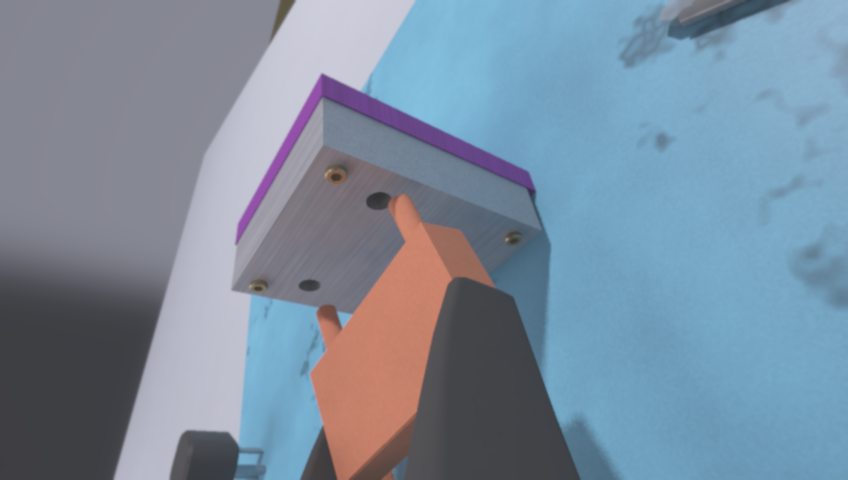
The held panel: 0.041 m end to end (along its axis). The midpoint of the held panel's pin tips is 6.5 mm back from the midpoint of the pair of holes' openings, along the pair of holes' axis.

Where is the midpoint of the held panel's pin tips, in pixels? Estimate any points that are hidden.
(358, 259)

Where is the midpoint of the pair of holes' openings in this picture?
(341, 247)

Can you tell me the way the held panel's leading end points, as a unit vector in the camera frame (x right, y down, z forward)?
[-0.38, -0.71, 0.60]

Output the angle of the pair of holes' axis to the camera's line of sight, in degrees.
53°

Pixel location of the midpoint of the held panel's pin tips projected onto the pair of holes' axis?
(341, 269)

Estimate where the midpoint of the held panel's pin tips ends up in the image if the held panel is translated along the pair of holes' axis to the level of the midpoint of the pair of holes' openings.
(357, 237)

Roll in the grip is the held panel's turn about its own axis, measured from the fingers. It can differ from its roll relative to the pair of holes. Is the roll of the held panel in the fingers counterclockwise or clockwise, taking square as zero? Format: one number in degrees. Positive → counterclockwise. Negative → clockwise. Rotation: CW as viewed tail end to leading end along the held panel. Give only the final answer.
-8

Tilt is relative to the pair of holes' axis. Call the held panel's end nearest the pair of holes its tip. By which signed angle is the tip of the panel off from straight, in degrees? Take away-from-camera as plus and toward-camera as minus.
+4°

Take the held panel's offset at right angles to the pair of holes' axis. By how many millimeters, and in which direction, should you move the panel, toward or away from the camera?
3.5 mm away from the camera

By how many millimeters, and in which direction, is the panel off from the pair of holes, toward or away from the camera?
3.5 mm toward the camera
